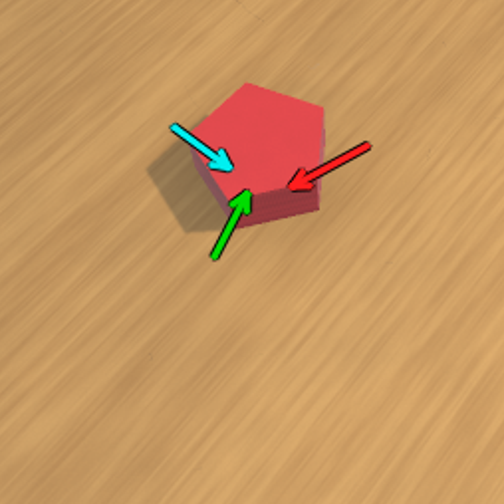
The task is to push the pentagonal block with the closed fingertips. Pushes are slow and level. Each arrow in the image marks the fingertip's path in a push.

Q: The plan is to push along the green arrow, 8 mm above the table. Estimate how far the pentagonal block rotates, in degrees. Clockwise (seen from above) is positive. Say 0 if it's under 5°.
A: 0
